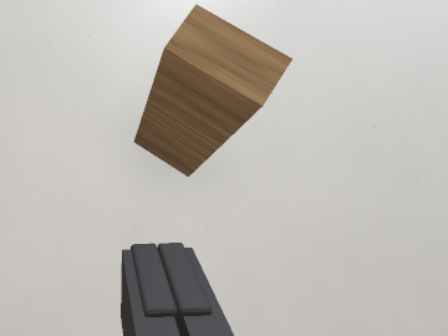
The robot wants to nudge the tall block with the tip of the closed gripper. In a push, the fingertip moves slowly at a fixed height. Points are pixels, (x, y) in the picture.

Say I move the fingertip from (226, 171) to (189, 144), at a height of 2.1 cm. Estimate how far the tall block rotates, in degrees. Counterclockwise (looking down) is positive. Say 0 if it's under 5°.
0
